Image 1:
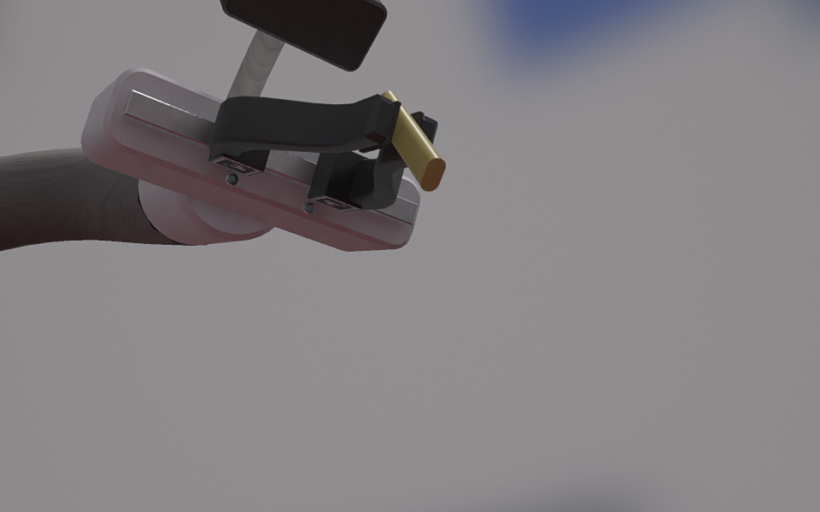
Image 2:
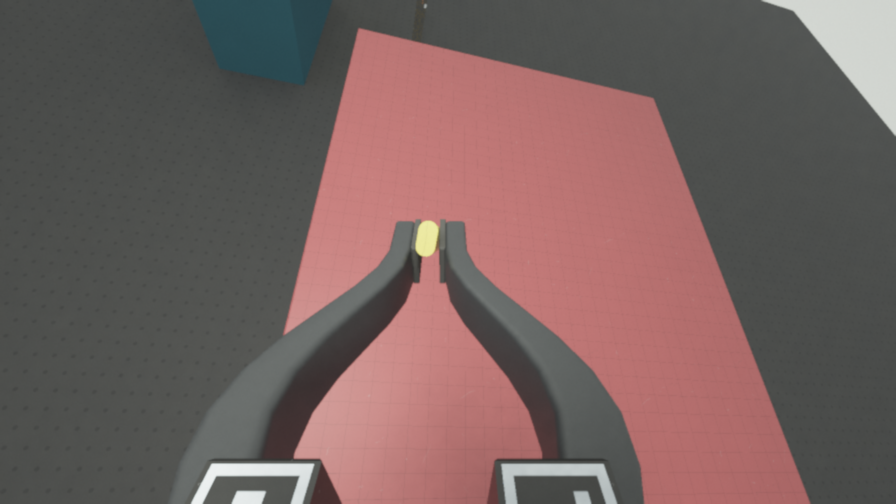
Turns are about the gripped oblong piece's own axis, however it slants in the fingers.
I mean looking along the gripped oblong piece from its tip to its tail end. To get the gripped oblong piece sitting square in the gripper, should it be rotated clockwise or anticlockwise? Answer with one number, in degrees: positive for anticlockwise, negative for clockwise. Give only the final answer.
-10
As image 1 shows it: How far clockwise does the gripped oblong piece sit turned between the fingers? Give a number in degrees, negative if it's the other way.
-10
